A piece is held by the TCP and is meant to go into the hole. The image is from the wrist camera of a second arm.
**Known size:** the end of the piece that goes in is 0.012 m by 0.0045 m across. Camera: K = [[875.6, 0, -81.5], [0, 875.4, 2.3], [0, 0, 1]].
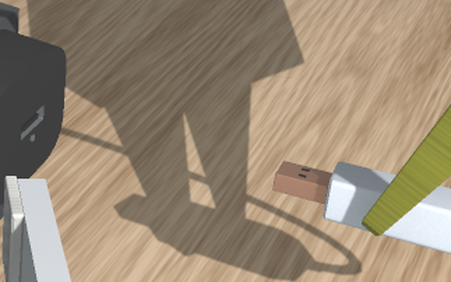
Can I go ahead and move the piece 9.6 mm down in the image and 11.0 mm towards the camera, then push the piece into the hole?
Not yet. Tilt the piece's back end 6° down in the image and 2° towards the camera, pivoting on its tip. Twist it 18° counterclockwise, as seen from its back end. Then make that move, and push it straight in.
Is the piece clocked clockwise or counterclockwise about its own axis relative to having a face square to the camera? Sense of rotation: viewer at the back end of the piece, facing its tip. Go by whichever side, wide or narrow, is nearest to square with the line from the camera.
Counterclockwise
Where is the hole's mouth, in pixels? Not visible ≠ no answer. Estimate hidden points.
(32, 122)
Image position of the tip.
(277, 175)
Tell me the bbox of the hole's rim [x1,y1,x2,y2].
[20, 104, 44, 140]
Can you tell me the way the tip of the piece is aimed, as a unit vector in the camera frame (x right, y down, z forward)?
[-0.85, -0.18, 0.50]
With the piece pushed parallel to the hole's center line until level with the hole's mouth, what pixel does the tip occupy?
(58, 95)
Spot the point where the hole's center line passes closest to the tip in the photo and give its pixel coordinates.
(258, 210)
